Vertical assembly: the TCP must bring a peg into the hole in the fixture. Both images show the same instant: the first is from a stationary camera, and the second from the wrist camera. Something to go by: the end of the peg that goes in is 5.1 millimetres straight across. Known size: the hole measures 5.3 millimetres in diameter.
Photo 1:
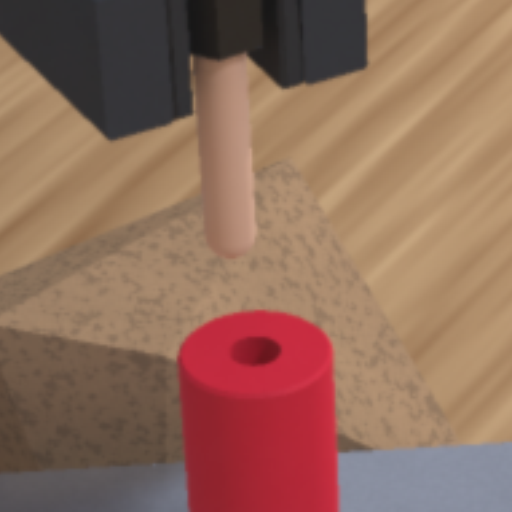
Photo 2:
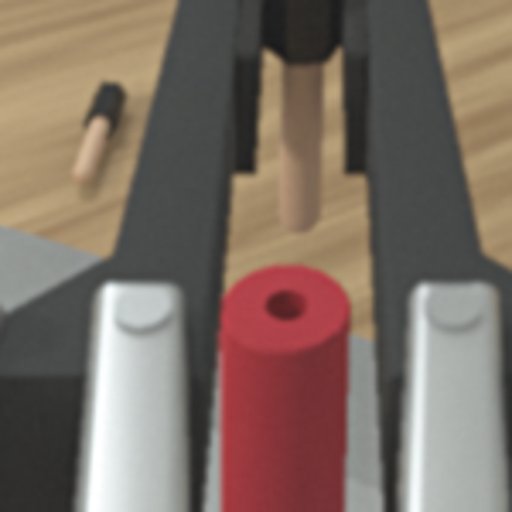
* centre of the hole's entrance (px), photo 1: (255, 351)
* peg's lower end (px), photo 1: (231, 254)
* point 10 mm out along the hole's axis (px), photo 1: (250, 266)
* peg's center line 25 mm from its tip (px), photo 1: (217, 27)
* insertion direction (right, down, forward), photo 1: [0.04, 0.80, 0.59]
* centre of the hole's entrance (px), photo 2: (286, 305)
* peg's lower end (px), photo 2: (300, 229)
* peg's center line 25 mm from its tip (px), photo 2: (303, 37)
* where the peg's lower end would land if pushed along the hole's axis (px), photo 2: (298, 311)
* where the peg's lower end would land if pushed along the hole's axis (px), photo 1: (237, 349)
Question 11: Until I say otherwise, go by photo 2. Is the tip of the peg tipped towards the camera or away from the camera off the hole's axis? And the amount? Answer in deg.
0°
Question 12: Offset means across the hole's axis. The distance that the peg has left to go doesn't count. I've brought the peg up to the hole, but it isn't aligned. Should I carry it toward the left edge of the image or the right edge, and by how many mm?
The left edge, 1.5 mm
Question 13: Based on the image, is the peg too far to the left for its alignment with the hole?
No
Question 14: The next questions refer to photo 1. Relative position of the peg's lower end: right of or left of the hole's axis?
left
